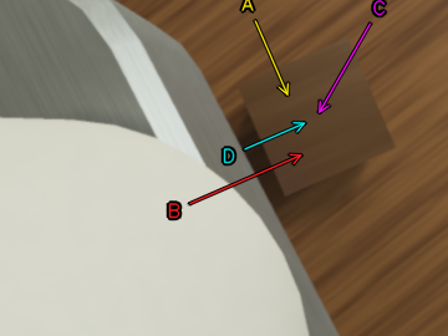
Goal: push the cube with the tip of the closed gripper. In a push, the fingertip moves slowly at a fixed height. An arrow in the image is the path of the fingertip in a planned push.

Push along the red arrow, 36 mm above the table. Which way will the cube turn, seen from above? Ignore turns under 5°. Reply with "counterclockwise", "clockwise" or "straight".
counterclockwise
